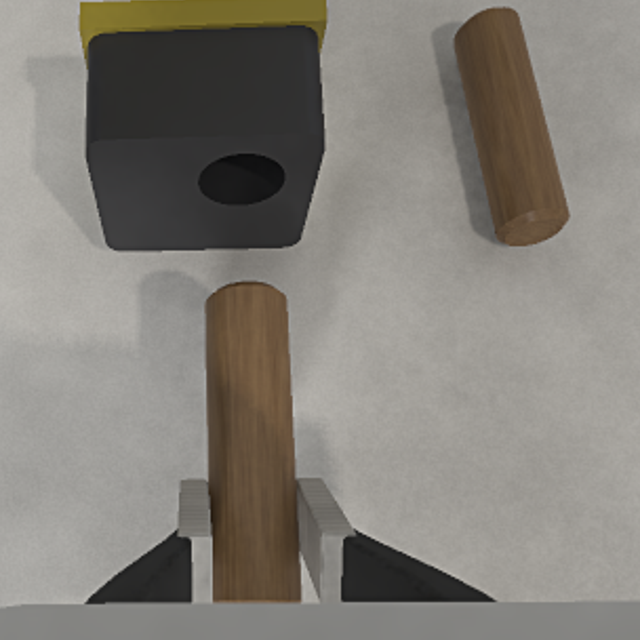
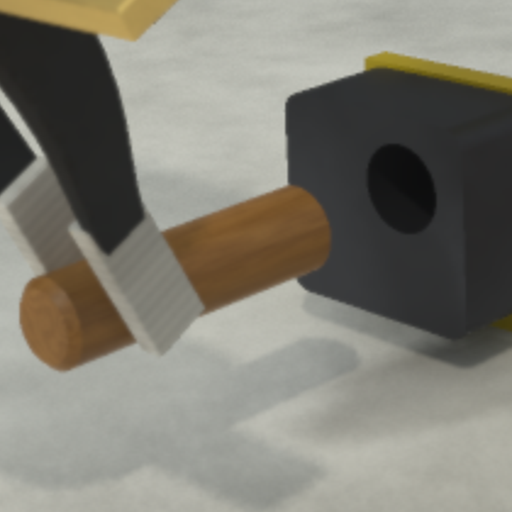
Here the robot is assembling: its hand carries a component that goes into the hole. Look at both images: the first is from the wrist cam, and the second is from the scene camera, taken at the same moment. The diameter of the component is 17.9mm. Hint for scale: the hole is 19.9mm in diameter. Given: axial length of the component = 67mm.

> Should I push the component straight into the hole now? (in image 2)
Yes. It's lined up and straight, so slide it straight in.
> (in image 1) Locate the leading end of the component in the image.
(245, 296)
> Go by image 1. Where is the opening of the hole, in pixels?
(241, 181)
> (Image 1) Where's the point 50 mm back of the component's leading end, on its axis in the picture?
(253, 524)
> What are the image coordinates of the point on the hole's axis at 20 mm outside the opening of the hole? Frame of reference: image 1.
(244, 260)
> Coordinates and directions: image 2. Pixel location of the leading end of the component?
(305, 226)
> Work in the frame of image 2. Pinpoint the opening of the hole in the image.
(400, 189)
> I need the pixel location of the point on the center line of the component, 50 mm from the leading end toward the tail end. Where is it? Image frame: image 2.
(115, 299)
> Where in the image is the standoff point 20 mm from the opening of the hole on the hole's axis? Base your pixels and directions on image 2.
(335, 214)
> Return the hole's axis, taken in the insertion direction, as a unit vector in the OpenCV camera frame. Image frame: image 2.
[0.73, -0.21, 0.64]
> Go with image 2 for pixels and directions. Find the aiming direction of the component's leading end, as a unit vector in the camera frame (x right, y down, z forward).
[0.73, -0.21, 0.64]
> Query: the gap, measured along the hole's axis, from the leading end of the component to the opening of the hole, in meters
0.0287 m
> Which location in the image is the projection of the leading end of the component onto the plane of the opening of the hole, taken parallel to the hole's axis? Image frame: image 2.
(400, 189)
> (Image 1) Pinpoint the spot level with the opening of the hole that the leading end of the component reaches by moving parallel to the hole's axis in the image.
(241, 181)
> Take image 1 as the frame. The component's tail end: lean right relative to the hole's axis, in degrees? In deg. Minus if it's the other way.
0
